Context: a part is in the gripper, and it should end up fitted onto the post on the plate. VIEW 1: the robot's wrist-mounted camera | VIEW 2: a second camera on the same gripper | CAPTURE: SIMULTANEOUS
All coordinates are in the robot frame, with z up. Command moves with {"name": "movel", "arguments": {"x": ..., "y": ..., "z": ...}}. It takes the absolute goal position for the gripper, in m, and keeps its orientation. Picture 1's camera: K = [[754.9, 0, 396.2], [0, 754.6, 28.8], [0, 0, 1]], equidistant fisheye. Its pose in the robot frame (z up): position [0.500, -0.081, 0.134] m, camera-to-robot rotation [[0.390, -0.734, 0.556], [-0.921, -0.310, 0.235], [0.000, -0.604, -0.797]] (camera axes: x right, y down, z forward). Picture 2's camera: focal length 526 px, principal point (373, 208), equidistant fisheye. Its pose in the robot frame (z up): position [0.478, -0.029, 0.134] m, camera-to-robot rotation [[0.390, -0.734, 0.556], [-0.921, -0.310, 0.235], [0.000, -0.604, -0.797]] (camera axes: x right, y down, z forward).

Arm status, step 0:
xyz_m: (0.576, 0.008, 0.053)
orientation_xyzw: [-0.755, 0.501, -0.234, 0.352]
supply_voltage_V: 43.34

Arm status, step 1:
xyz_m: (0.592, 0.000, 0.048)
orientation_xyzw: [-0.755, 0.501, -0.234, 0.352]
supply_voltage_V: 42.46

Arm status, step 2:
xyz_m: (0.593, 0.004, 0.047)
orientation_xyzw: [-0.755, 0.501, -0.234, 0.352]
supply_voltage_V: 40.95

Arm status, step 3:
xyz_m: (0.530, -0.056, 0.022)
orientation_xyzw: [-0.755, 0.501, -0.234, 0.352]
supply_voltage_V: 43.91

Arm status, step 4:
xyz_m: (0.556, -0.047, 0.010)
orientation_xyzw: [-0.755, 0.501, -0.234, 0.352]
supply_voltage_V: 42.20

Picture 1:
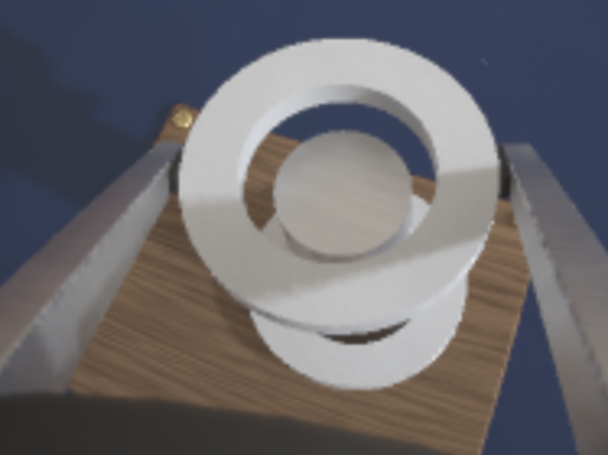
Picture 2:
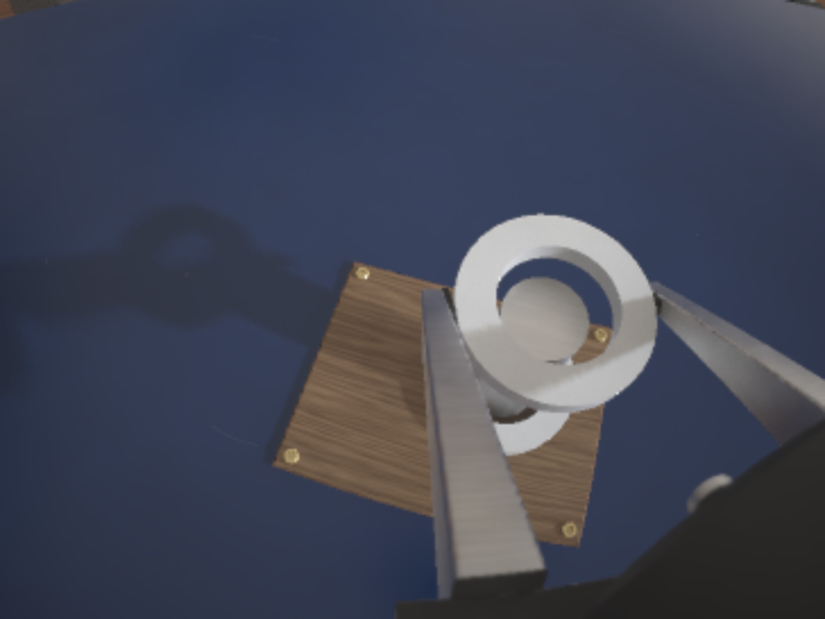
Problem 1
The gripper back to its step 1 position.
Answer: {"name": "movel", "arguments": {"x": 0.592, "y": 0.000, "z": 0.048}}
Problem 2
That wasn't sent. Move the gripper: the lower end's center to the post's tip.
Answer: {"name": "movel", "arguments": {"x": 0.558, "y": -0.046, "z": 0.003}}
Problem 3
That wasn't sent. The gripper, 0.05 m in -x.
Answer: {"name": "movel", "arguments": {"x": 0.506, "y": -0.047, "z": 0.010}}
